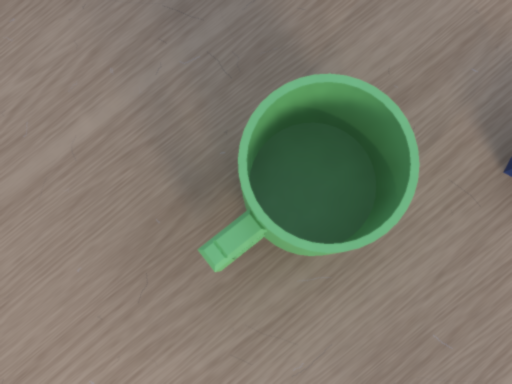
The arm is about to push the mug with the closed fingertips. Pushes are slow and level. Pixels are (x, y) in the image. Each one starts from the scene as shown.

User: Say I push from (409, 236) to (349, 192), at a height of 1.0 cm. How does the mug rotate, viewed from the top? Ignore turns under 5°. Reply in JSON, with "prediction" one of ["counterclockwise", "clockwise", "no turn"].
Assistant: {"prediction": "counterclockwise"}

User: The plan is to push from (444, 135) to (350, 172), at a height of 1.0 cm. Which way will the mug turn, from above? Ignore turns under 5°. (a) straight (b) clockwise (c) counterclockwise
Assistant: a

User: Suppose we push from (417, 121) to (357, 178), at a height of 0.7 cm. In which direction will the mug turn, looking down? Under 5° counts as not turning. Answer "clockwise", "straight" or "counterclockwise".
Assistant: clockwise

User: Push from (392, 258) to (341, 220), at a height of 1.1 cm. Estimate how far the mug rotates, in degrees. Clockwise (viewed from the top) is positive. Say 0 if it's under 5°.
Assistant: 0

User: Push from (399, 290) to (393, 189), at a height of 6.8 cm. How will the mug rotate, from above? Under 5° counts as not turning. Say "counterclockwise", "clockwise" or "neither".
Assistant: counterclockwise

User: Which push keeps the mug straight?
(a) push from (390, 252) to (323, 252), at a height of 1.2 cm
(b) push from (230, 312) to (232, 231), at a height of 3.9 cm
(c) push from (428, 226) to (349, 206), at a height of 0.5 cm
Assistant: (c)
